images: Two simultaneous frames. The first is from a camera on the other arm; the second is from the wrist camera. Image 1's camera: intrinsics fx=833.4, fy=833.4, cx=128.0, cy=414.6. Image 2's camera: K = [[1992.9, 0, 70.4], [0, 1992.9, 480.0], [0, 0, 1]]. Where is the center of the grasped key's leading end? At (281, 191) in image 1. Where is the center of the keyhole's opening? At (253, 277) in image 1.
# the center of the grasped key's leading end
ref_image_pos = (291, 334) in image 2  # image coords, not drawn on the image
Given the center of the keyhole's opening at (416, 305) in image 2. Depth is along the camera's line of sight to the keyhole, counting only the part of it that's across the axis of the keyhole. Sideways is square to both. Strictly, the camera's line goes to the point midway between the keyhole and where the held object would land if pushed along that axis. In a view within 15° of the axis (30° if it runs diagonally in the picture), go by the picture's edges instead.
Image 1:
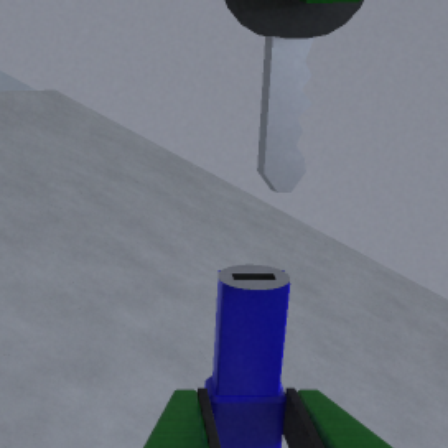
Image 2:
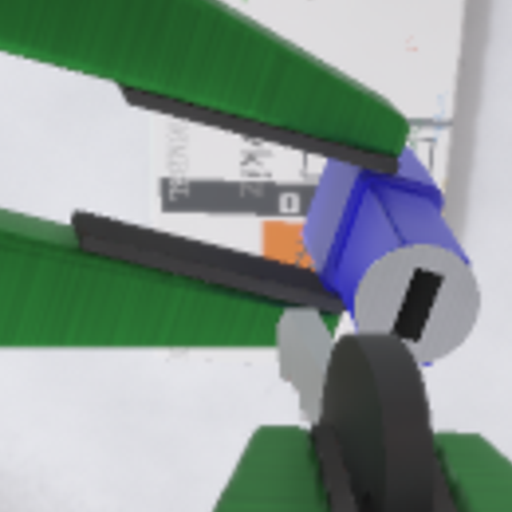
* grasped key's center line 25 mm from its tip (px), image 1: (294, 12)
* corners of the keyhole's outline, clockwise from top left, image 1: (231, 273), (273, 273), (276, 280), (233, 280)
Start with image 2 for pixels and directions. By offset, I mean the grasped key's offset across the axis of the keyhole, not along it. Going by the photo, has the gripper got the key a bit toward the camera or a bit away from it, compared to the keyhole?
A bit toward the camera, 10.3 mm.
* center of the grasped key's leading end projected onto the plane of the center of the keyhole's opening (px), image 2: (269, 269)
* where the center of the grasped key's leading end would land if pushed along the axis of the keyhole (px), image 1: (270, 310)
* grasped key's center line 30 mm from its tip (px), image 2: (362, 464)
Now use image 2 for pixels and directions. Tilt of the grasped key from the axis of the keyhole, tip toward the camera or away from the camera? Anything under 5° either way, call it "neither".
neither
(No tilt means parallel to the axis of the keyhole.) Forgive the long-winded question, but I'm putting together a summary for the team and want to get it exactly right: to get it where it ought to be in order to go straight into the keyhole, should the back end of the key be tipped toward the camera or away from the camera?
Toward
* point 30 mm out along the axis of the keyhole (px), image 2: (473, 411)
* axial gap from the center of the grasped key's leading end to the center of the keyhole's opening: 20.0 mm
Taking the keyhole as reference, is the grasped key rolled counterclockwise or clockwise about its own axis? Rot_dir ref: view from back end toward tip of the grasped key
counterclockwise
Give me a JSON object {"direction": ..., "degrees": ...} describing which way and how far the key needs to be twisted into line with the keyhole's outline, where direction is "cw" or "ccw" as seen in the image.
{"direction": "cw", "degrees": 14.7}
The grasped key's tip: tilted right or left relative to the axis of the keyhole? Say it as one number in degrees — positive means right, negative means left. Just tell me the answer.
-3.6
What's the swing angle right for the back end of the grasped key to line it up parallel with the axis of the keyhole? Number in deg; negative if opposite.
-3.6
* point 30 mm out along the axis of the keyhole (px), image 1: (267, 105)
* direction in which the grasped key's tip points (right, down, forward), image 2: [-0.09, -0.42, 0.90]
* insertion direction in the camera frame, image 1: [0.00, 0.87, 0.49]
